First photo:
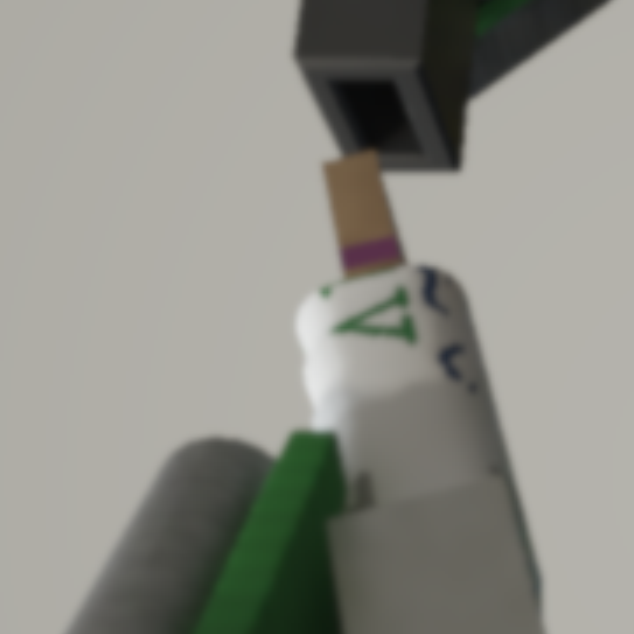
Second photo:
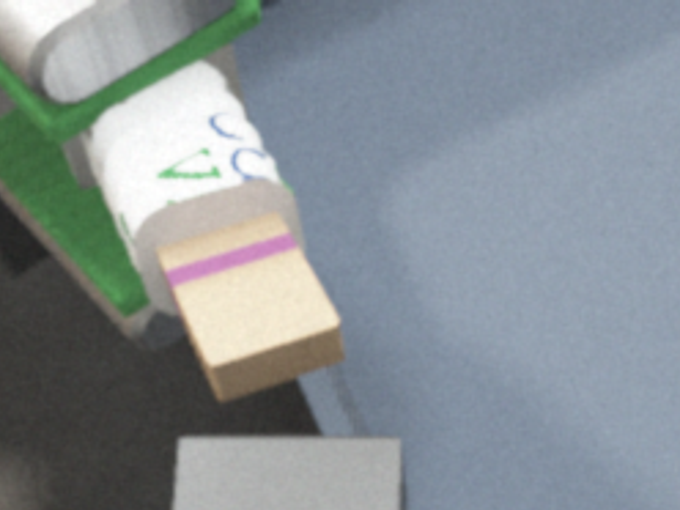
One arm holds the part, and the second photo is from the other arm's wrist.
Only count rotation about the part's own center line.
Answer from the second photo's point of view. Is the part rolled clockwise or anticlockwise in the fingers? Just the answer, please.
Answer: clockwise
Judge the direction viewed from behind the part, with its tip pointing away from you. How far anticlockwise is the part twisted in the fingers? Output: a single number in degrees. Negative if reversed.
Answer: 2
